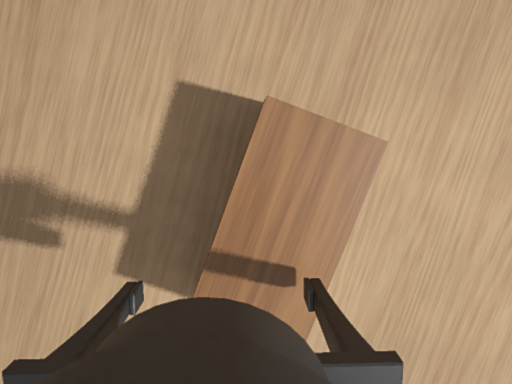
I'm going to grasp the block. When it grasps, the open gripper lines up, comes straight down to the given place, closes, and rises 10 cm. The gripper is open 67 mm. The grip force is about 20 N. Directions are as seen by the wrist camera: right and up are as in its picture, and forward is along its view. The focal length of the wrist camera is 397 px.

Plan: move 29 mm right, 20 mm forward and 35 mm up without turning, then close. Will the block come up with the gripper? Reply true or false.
true

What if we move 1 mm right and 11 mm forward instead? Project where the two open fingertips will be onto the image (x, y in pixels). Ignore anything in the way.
(152, 284) and (302, 281)
